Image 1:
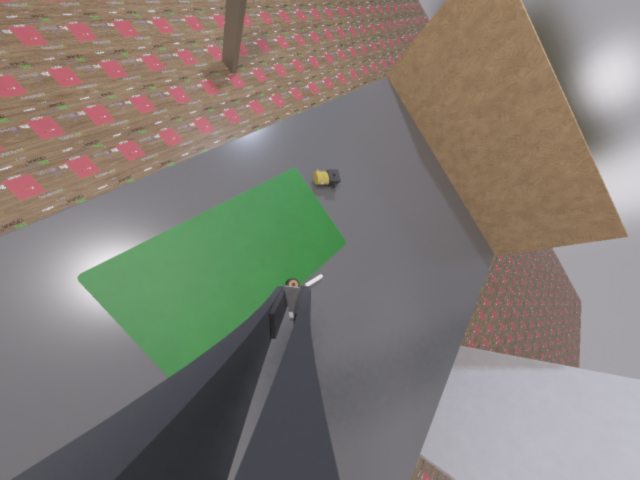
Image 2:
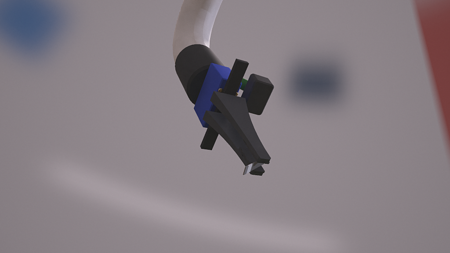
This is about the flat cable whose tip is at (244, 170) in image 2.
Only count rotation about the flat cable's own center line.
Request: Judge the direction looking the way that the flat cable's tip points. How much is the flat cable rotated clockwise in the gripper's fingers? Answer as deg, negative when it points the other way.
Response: +8.9
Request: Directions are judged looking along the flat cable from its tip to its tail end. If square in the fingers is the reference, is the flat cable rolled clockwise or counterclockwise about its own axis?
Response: counterclockwise
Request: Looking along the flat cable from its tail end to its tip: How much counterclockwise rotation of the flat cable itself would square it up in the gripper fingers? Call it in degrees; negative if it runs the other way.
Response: +8.9
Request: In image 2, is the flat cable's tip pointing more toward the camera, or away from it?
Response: toward
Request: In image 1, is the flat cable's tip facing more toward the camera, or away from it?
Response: away
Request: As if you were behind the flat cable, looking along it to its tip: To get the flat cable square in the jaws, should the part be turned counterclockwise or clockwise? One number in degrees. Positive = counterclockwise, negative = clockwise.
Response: +8.9
